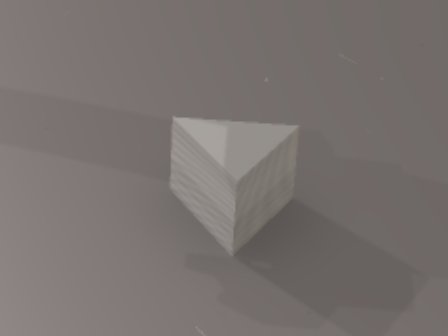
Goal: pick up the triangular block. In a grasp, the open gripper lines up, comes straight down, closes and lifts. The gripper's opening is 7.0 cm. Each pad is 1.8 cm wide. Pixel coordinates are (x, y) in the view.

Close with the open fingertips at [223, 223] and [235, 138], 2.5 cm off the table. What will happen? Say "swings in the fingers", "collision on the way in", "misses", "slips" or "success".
success
